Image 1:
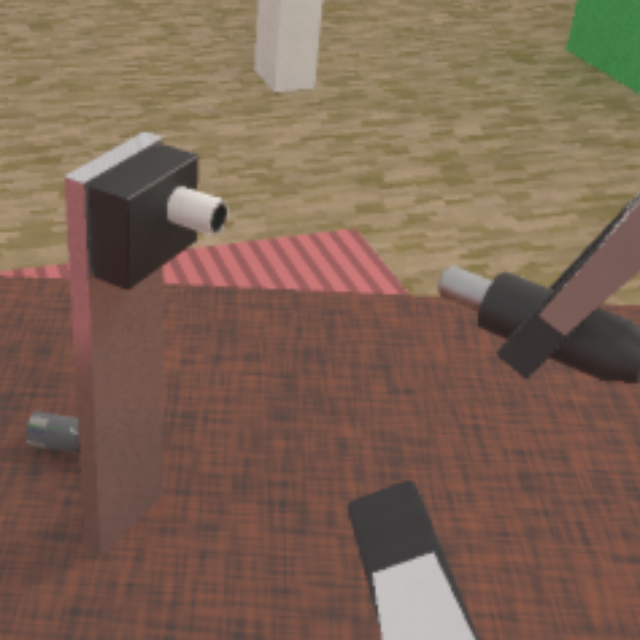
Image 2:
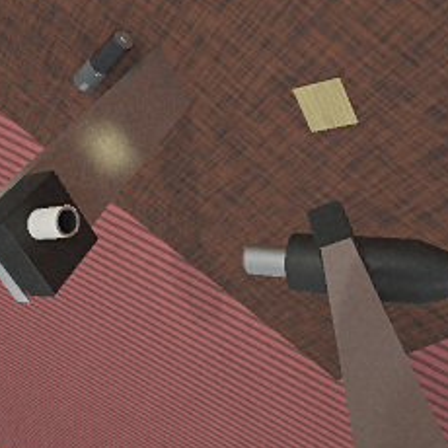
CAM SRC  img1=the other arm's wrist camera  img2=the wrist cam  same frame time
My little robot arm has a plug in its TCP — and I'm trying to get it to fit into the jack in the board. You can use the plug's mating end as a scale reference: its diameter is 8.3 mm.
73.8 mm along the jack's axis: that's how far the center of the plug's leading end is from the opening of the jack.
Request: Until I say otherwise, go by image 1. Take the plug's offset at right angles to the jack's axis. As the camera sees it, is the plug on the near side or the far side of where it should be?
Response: the near side

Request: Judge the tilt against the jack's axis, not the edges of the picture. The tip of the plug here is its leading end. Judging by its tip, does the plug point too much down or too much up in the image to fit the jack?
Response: up

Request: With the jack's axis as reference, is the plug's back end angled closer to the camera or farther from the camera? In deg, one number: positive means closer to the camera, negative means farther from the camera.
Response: 7

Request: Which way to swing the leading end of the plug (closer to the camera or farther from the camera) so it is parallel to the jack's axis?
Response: closer
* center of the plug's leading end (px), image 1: (443, 279)
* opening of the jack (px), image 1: (218, 218)
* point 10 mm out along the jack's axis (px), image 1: (247, 227)
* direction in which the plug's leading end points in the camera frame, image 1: [-0.72, -0.39, 0.57]
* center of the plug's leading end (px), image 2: (246, 257)
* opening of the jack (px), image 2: (67, 221)
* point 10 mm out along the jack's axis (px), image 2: (86, 219)
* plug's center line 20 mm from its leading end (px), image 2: (317, 263)
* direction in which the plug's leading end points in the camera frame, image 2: [-0.87, 0.06, 0.48]
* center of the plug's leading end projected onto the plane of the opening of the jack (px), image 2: (65, 263)
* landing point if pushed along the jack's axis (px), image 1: (199, 201)

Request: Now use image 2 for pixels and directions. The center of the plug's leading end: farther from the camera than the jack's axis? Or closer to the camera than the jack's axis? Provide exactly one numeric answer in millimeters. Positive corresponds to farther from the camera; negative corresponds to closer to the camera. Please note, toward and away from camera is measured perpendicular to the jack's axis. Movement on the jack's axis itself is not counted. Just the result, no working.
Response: -0.8
